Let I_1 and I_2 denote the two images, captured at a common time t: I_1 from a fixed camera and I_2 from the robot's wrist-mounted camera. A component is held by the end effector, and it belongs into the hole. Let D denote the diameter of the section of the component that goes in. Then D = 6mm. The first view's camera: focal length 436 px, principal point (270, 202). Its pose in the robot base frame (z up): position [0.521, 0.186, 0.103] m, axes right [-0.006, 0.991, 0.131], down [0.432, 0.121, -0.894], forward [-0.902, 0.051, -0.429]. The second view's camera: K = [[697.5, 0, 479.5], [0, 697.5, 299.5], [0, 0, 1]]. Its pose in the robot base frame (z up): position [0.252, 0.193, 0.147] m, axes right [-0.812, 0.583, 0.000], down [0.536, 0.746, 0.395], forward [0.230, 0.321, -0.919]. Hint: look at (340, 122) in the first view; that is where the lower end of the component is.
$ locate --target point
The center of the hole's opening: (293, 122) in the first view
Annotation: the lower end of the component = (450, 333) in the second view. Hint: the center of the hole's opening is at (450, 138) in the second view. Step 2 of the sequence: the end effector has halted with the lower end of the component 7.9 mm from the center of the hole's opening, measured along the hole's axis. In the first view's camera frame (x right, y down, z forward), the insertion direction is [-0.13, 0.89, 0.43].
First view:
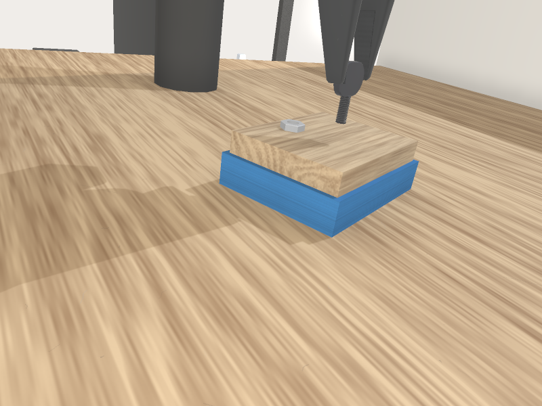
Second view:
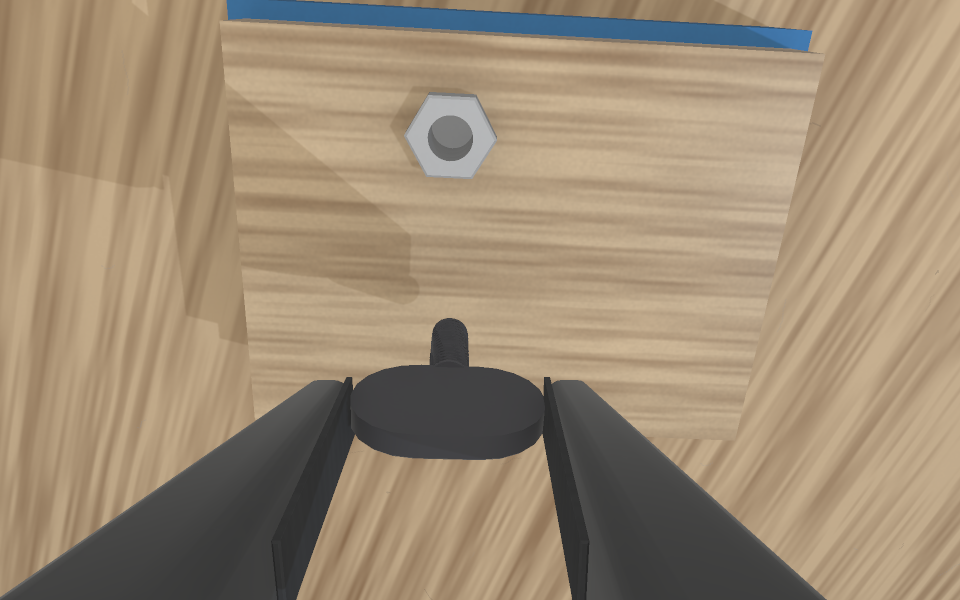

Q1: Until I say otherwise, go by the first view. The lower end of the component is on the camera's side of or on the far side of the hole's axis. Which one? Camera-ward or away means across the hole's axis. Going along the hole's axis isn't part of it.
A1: camera's side
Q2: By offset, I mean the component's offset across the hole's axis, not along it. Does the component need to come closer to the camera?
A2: No.
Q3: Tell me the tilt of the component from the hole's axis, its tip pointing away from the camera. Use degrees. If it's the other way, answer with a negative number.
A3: -2
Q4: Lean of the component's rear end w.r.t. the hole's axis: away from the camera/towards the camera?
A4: away
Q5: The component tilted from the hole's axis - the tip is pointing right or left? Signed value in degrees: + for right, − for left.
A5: 0
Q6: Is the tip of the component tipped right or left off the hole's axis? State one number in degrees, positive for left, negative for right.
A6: 0
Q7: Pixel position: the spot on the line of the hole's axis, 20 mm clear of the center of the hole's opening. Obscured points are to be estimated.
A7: (298, 88)
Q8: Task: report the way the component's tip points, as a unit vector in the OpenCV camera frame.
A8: [-0.14, 0.91, 0.40]
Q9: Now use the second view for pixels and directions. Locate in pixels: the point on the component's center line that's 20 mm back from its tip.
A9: (448, 395)
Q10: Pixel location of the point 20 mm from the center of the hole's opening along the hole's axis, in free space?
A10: (444, 166)
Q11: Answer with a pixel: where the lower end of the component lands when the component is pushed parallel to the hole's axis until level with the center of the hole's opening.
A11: (451, 313)
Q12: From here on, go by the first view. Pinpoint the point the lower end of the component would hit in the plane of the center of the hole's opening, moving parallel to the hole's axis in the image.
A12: (337, 136)
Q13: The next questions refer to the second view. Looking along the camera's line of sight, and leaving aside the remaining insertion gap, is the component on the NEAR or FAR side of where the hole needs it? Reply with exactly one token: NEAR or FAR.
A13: FAR
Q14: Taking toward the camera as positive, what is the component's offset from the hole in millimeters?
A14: -30.0 mm
